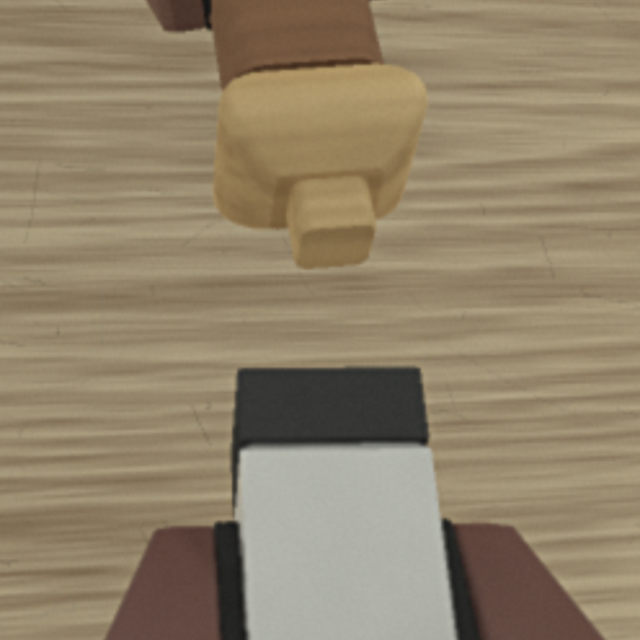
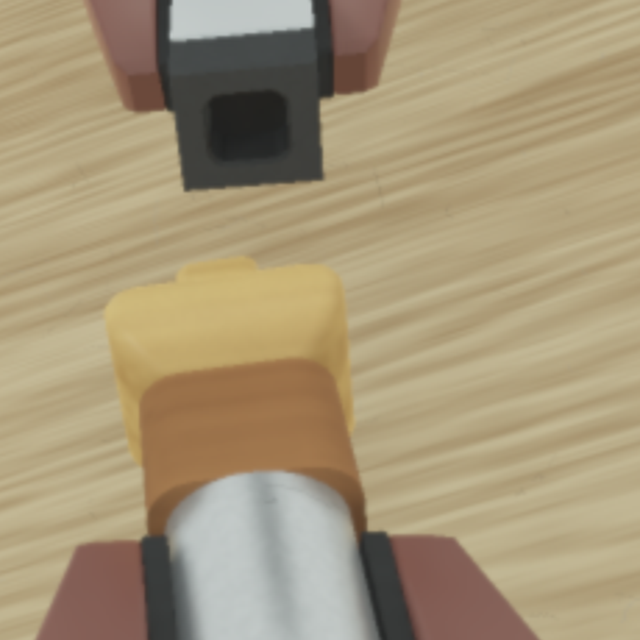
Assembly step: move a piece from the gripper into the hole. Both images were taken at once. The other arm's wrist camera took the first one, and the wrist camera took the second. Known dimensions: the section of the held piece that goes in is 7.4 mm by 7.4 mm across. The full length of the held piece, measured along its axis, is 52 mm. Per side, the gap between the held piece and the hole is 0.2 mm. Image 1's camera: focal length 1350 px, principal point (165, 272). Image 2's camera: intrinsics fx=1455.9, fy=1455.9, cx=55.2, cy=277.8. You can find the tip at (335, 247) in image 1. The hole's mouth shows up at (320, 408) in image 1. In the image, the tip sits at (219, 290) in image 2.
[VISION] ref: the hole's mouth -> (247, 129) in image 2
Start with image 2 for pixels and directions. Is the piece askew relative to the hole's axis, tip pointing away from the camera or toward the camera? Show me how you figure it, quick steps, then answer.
If it were straight, the piece would be seen about 38° from end-on
It's seen about 36° from end-on
Its rear end leans 38 - 36 = 2° toward the camera, so its tip points away from the camera
Answer: Away
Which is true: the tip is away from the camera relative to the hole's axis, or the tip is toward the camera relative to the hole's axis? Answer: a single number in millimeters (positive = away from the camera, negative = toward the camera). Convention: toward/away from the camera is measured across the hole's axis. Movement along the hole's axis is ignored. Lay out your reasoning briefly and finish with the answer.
Image 2: tip at (219, 290), hole at (247, 129)
Image 1: tip at (335, 247), hole at (320, 408)
Let g be the gap along the axis, d the offset away from image 2's camera, and s the offset to the right in image 2
s ≈ -3.0 mm
In image 2 it looks 14.9 mm out along the axis: 0.53 g + 0.85 d + 0.02 s = 14.9
In image 1 it looks 15.1 mm out along the axis: 0.88 g - 0.47 d + 0.03 s = 15.1
Solving: g = 20.0 mm, d = 5.1 mm
Answer: 5.1
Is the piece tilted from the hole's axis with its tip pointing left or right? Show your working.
Tip at (219, 290)
30 mm back along its center line: (255, 517)
If it were straight, that would be at (220, 531)
The difference has a component of 35.8 px right
At about 13.17 px/mm, that's 35.8 / 13.17 = 2.7 mm
Its rear end leans asin(2.7 / 30) = 5° that way, so its tip points left
Answer: Left
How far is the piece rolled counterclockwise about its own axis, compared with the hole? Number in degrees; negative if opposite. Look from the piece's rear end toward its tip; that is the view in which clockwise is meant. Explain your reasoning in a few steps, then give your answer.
Across its tip, its midline runs from (179, 296) to (259, 285)
Matched to the hole, that would run from (179, 295) to (259, 285)
So it's rolled about 1° counterclockwise
Answer: 1
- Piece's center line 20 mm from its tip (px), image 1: (302, 85)
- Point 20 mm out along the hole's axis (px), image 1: (304, 217)
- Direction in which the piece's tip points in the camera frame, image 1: [0.10, 0.84, -0.53]
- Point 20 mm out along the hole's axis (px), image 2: (251, 246)
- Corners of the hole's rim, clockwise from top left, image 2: (205, 98), (284, 91), (289, 158), (212, 164)
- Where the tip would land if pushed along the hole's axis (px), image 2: (219, 171)
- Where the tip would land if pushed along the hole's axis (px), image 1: (353, 435)
